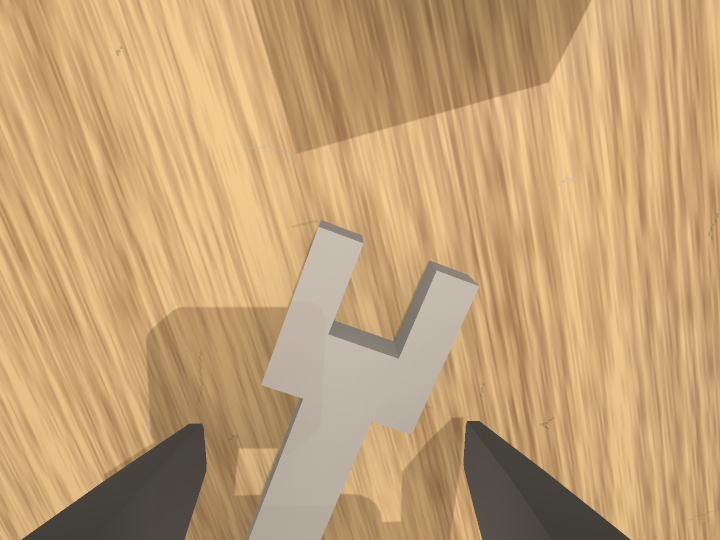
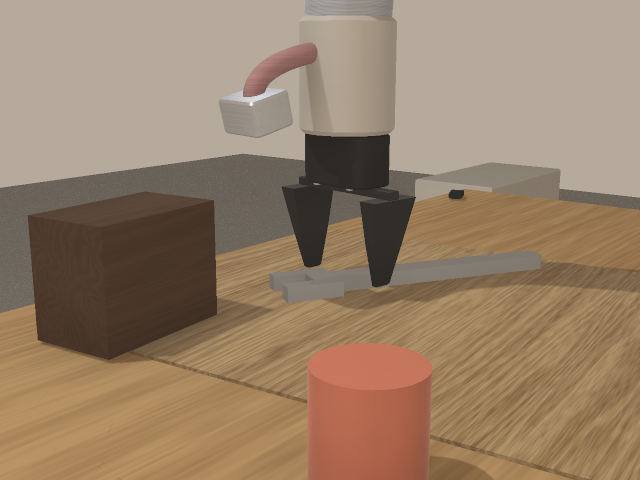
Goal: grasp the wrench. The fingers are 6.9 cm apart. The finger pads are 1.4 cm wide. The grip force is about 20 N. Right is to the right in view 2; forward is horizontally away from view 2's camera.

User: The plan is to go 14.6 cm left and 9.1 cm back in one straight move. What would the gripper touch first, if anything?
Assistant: The wooden block
